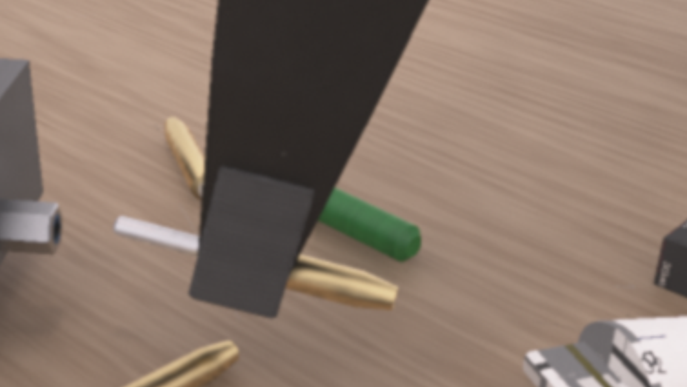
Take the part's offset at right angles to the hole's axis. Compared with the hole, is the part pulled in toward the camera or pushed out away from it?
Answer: Pulled in
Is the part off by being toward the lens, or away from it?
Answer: Toward the lens, 4.0 mm.
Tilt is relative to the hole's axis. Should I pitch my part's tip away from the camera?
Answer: No.
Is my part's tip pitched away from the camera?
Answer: Yes.
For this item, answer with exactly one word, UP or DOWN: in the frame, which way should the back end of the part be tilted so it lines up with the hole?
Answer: UP
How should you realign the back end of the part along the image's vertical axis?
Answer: Tilt it up
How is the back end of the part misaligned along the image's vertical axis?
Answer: Tilted down
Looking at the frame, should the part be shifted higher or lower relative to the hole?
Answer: Lower
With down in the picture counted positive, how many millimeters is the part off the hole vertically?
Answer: -1.6 mm
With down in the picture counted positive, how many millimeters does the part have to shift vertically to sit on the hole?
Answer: 1.6 mm
